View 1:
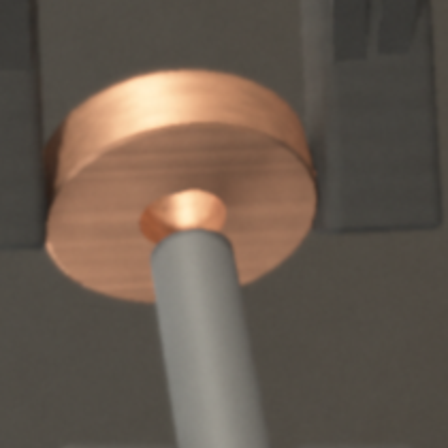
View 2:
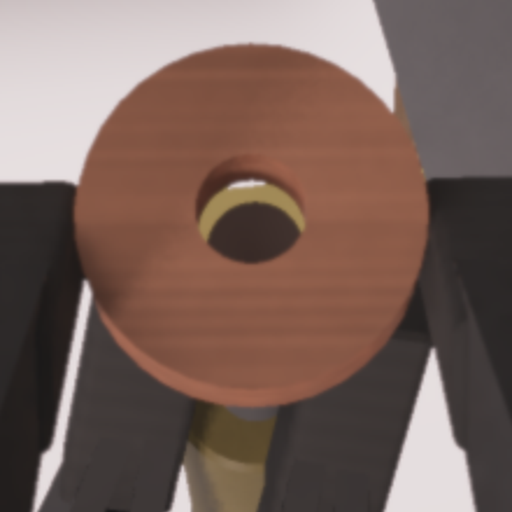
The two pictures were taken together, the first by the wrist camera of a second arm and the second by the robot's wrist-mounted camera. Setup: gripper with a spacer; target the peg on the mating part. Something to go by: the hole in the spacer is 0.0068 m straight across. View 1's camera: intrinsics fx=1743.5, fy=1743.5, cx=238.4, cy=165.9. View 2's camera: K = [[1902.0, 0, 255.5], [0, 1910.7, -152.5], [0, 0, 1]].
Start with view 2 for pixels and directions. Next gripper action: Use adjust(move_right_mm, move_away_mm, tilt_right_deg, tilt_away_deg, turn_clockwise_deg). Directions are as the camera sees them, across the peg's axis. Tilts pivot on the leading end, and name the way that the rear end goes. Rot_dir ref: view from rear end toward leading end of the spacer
adjust(0.2, 0.0, 0, 0, 0)
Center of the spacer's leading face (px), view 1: [182, 219]
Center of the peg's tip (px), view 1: [191, 255]
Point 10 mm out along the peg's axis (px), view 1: [174, 156]
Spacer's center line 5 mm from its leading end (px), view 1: [174, 170]
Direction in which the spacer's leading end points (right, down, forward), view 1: [0.16, 0.75, -0.65]
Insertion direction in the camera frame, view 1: [0.15, 0.75, -0.65]
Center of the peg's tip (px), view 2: [255, 249]
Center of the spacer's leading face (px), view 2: [252, 234]
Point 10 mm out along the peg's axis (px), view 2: [255, 203]
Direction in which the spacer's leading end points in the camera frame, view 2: [0.01, 0.46, 0.89]
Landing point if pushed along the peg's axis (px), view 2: [252, 249]
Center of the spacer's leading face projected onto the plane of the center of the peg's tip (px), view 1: [189, 255]
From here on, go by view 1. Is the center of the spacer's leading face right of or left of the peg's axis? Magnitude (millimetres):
0 mm
